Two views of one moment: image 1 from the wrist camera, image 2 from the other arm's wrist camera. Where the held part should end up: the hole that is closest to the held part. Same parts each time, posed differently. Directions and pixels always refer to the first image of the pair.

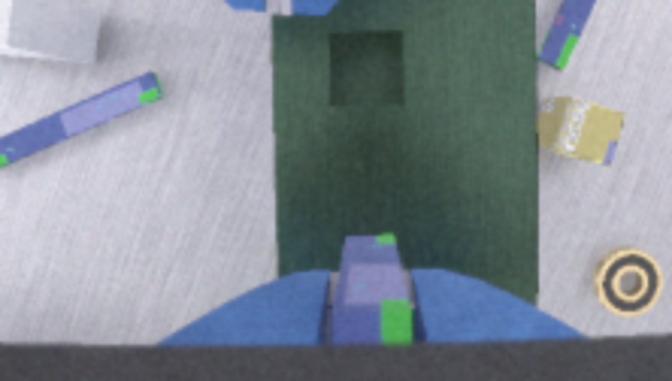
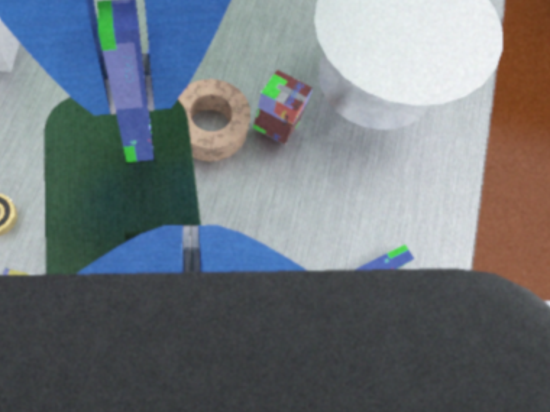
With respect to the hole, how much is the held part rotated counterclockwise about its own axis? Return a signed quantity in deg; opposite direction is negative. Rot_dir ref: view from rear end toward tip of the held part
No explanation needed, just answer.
0
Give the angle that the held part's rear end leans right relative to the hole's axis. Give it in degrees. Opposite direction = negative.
0
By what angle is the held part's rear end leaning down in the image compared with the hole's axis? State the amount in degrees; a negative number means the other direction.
0
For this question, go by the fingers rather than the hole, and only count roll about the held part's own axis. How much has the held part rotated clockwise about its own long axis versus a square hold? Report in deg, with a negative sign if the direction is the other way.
0
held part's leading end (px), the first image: (370, 258)
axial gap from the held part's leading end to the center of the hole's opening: 0.2 mm

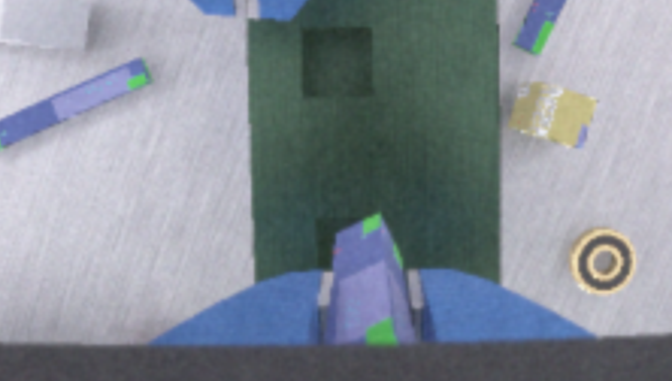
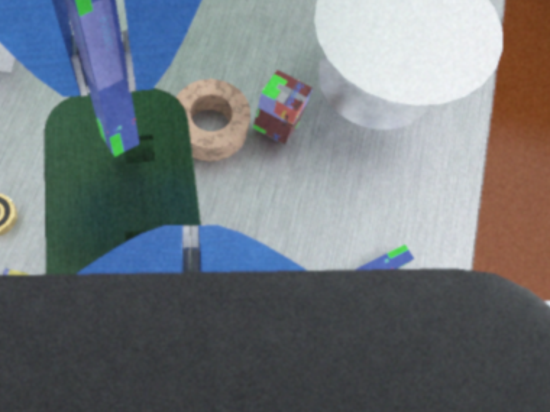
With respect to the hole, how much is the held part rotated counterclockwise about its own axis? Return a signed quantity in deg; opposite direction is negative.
+25
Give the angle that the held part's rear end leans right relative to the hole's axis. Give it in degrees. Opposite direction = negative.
0
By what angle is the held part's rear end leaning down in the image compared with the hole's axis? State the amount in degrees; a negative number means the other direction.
+4
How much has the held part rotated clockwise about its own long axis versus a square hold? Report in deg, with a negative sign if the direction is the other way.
-25
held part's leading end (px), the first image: (368, 244)
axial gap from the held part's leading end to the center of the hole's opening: 10.3 mm
